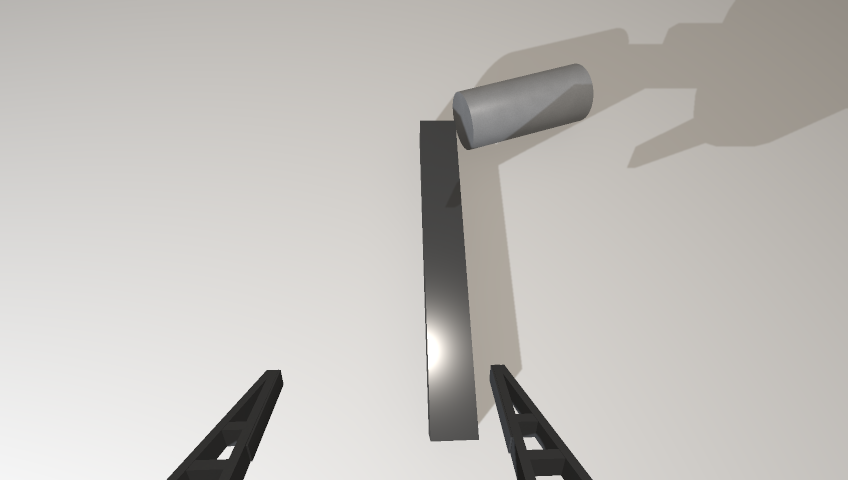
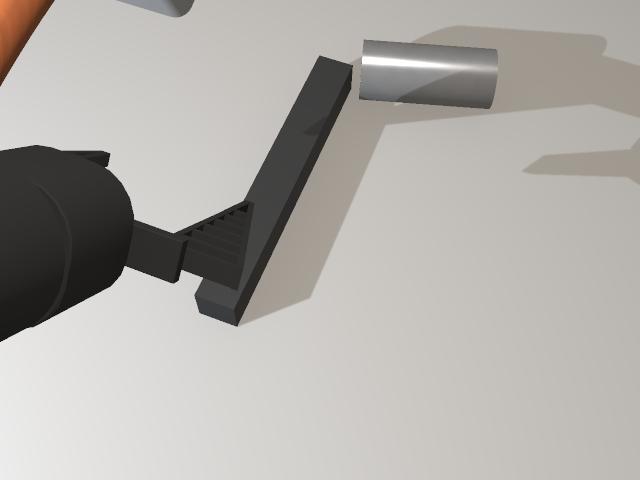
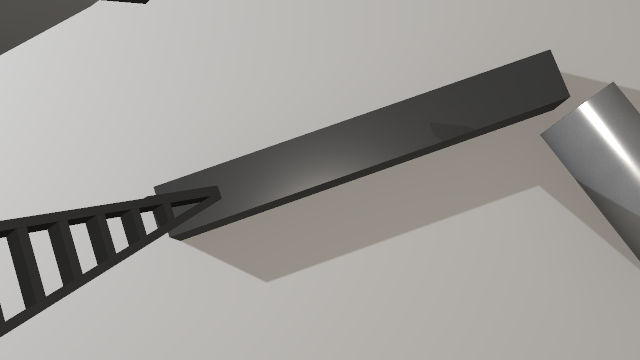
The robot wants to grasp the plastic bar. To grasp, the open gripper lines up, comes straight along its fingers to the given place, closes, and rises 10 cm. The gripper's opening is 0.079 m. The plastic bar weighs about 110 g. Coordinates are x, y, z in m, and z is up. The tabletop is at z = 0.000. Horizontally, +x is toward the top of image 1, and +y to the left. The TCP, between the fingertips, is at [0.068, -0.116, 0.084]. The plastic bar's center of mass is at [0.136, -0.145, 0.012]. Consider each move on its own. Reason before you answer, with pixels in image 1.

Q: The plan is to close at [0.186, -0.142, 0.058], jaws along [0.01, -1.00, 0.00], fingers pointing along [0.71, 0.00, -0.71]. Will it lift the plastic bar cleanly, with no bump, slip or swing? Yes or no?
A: Open fingertips: [373, 151] and [512, 153]
Their height above the table: 0.058 m
Way in: clear.
Between the pads: nothing. They close 0.044 m to the side of it.
Answer: No

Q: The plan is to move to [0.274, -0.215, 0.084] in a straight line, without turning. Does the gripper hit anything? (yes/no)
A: Path of the gripper's tip: [387, 374] to [567, 0]
Height above the table: 0.084 m to 0.084 m
Nothing is in the way.
Answer: no

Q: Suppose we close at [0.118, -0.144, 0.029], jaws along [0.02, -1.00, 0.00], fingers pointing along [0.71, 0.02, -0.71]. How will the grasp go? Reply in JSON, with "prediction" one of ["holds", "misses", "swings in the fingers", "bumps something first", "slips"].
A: Open fingertips: [376, 283] and [513, 281]
Their height above the table: 0.029 m
Way in: clear.
Between the pads: nothing. They close 0.003 m to the side of it.
Answer: {"prediction": "misses"}

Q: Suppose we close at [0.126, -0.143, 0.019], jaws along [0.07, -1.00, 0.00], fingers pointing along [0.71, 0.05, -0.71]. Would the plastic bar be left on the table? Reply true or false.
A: Open fingertips: [376, 277] and [506, 270]
Their height above the table: 0.019 m
Way in: clear.
The fingers overlap it by 0.011 m from their tips.
Width at the pads: 0.024 m
Once gripped, the pads press on it head-on.
Weight: about 110 g
Center of mass: [443, 261]
The pads can hold that.
Answer: false

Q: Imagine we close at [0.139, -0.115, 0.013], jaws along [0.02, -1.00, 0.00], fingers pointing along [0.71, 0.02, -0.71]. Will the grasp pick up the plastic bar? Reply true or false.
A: Open fingertips: [333, 255] and [458, 254]
Their height above the table: 0.013 m
Way in: a finger hits the plastic bar at [463, 274].
Answer: false

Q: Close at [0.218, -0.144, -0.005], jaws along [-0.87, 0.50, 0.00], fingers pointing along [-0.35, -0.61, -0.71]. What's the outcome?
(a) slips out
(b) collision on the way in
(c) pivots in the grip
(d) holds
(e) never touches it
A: Open fingertips: [411, 204] and [463, 127]
Their height above the table: -0.005 m
Way in: a finger hits the table at [400, 197].
Answer: b
